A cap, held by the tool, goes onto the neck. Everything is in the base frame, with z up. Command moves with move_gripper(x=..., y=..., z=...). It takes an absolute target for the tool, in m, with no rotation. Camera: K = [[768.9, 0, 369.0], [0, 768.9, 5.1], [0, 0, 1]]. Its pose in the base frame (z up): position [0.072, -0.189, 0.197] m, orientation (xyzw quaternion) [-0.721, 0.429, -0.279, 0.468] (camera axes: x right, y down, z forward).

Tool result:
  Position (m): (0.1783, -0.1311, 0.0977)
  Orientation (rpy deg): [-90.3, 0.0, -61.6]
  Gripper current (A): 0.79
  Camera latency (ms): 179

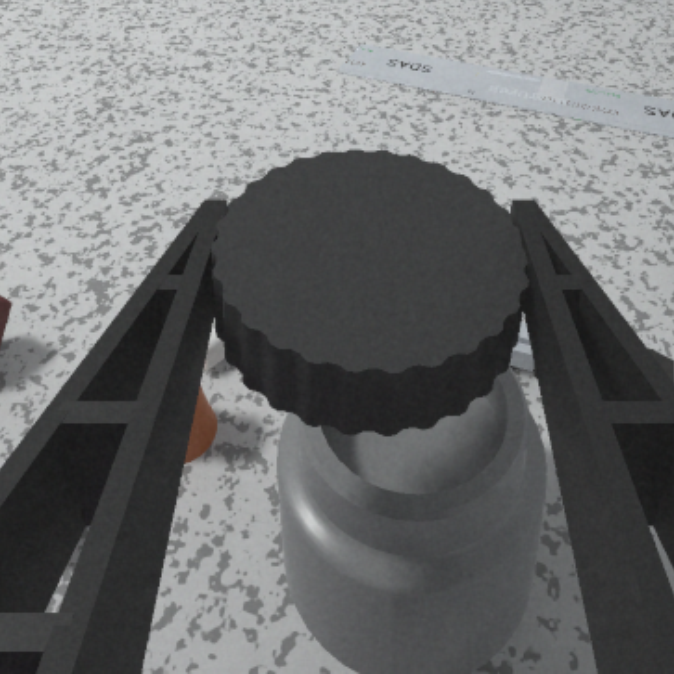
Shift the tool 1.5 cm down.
move_gripper(x=0.1783, y=-0.1311, z=0.0827)
